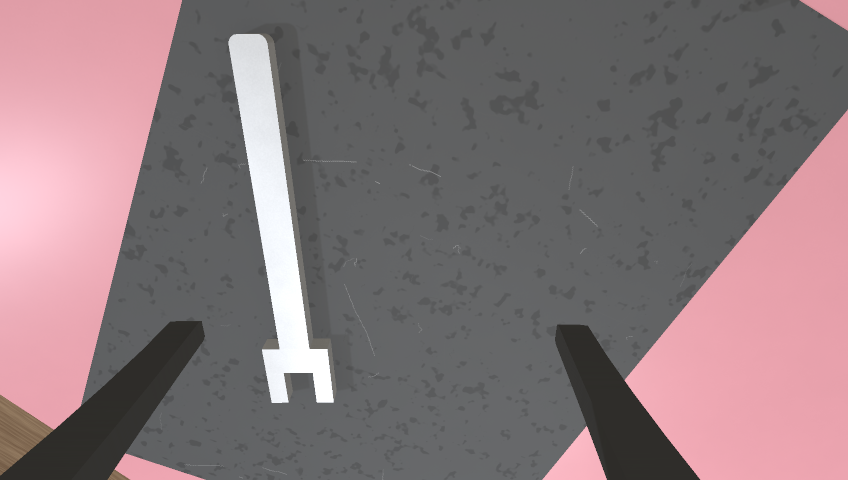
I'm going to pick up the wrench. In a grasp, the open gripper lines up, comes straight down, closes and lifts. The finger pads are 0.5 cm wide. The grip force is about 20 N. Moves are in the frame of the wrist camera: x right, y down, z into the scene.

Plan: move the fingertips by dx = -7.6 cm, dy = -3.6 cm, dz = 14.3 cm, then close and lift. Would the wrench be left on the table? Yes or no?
No

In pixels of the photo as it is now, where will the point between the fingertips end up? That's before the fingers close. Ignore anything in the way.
(253, 204)

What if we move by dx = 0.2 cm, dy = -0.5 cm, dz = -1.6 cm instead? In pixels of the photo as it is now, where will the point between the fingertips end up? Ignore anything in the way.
(380, 317)

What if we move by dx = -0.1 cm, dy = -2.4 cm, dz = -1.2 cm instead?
(368, 210)
